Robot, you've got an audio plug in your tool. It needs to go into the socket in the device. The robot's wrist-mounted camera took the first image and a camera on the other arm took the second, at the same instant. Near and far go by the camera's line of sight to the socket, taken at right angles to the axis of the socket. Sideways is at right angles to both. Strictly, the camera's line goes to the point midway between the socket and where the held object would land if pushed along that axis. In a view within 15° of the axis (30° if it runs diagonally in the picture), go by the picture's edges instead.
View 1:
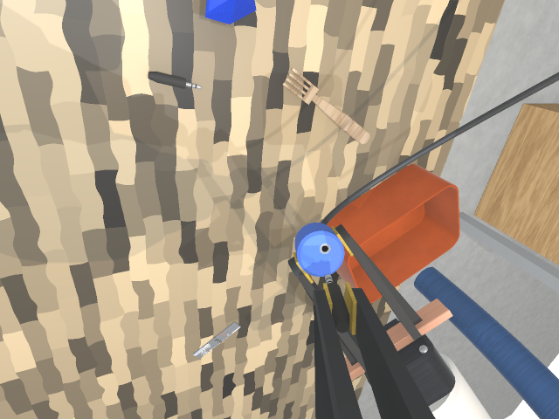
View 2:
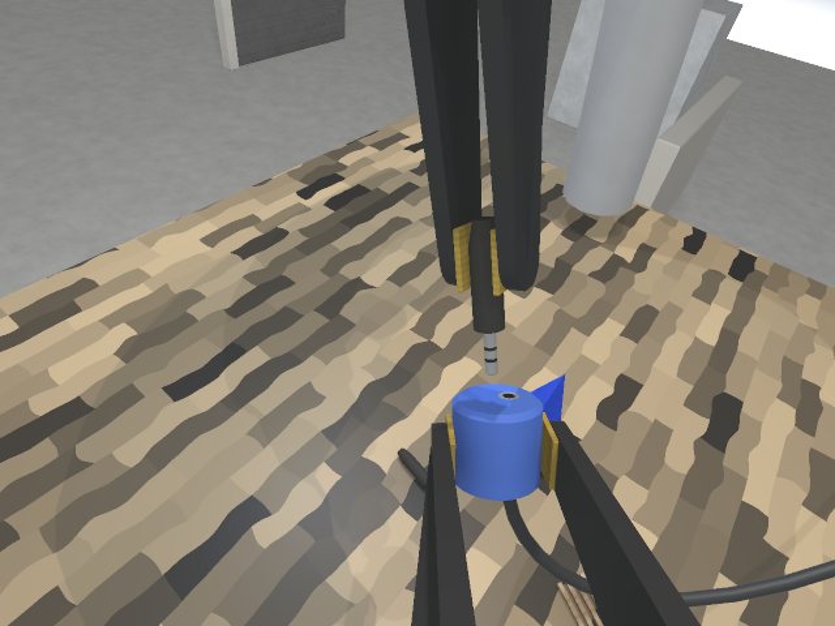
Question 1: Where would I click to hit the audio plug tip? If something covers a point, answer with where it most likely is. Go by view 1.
(327, 276)

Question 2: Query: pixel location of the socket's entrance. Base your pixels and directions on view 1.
(324, 248)

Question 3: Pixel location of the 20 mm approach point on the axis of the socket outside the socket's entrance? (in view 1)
(330, 259)

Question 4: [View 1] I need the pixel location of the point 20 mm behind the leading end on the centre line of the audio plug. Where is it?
(333, 296)

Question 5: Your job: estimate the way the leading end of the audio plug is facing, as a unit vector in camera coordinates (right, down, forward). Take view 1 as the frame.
[-0.01, -0.30, 0.95]

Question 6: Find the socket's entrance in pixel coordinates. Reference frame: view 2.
(508, 395)

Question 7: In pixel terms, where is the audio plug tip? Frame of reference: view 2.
(491, 373)

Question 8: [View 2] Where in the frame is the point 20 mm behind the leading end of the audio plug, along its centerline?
(488, 307)

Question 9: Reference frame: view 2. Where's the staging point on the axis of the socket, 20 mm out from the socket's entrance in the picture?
(510, 333)

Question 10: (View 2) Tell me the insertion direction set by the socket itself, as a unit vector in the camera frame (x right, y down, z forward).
[0.01, 0.97, 0.23]

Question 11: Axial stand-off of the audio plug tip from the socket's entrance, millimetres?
11.1 mm

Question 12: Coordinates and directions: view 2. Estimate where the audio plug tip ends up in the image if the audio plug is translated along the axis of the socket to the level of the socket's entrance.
(491, 410)

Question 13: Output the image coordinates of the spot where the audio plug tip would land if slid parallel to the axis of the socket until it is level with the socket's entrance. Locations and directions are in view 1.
(325, 269)

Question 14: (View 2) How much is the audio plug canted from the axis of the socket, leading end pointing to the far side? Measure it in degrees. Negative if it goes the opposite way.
7

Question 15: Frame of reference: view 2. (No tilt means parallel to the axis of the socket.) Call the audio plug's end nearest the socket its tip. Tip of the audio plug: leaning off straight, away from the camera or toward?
Away

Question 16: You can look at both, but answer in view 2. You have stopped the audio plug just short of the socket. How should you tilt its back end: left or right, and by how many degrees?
Right, 4°

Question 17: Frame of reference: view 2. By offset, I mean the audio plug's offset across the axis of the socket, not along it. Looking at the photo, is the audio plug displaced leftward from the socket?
Yes

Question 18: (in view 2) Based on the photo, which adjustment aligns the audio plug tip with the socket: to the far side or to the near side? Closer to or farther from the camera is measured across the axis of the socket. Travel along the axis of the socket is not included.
Far side

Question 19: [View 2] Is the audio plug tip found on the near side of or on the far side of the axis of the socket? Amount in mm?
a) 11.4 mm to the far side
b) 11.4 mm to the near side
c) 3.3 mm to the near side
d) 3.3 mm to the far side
b

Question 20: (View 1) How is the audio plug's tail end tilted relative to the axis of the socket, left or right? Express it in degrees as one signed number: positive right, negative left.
-4
